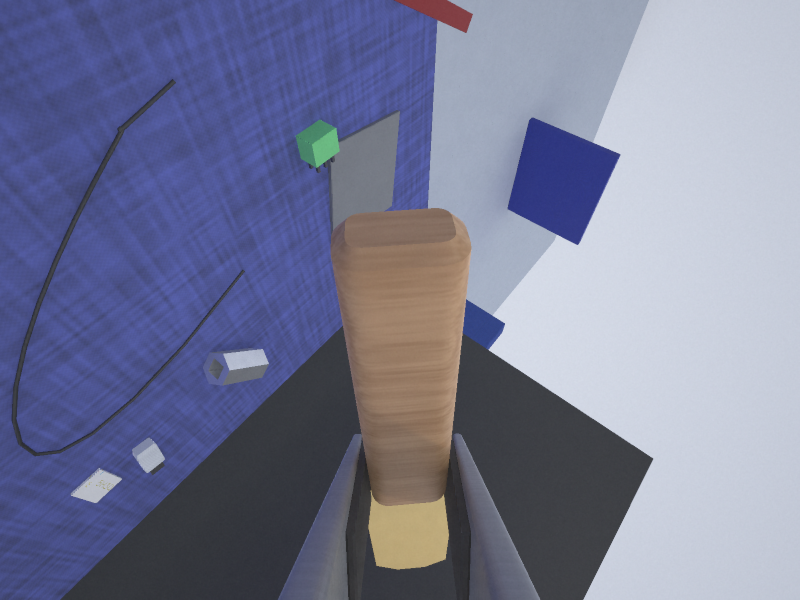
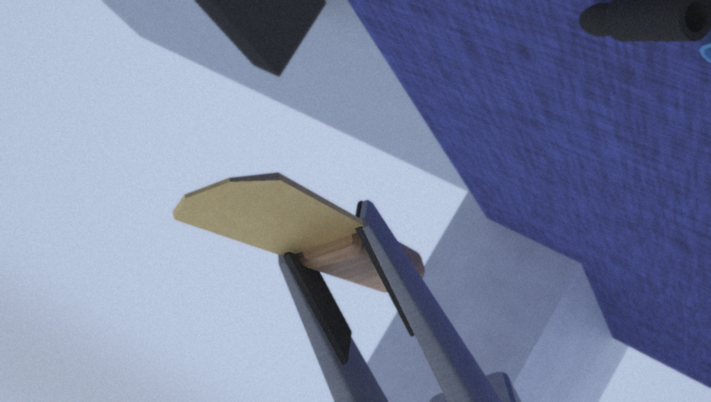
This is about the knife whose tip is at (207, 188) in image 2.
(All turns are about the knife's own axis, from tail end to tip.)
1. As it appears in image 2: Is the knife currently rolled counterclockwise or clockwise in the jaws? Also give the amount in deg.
Clockwise, 5 degrees
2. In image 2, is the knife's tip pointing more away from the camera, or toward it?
Toward
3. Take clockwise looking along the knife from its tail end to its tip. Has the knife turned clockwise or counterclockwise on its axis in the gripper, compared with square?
Counterclockwise
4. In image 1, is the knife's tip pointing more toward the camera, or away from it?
Away
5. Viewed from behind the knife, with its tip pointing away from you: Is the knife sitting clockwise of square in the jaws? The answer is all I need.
No
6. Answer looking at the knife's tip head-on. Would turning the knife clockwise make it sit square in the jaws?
No
